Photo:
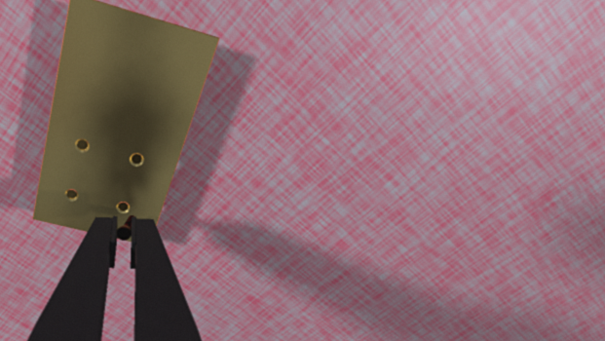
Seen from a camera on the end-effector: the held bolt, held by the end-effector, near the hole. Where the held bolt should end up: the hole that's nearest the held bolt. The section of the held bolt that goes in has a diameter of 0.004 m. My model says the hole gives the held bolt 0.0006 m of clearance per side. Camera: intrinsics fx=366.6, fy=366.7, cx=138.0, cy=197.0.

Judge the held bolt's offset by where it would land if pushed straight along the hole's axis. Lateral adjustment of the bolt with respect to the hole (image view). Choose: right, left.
Left
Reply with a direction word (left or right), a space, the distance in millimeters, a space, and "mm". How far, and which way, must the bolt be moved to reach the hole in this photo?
left 5 mm
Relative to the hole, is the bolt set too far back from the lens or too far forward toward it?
Too far back from the lens, 2 mm.
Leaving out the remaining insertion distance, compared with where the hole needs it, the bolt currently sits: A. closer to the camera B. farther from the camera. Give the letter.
B
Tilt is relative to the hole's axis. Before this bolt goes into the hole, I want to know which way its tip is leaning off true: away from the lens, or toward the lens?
Away from the lens
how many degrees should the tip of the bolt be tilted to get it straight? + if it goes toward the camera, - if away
+15°
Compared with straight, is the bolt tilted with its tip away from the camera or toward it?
It's tilted with its tip away from the camera.
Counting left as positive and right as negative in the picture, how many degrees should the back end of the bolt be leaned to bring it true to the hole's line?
-8°
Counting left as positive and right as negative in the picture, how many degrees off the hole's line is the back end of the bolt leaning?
8°
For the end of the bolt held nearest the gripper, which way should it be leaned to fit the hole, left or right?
right
